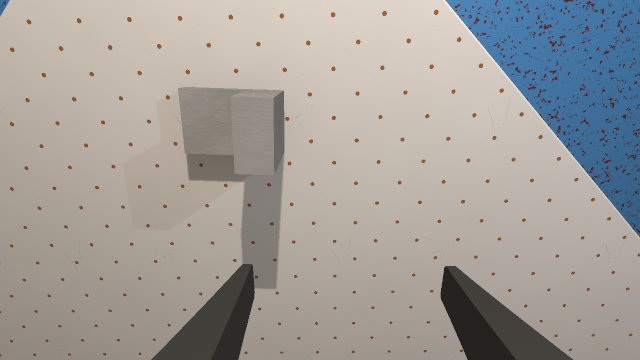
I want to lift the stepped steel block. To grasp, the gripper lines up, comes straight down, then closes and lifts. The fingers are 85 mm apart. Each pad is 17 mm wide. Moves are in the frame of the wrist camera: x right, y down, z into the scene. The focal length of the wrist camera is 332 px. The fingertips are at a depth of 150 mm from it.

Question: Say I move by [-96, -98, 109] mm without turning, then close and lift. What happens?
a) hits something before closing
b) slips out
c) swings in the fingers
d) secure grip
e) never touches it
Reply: a
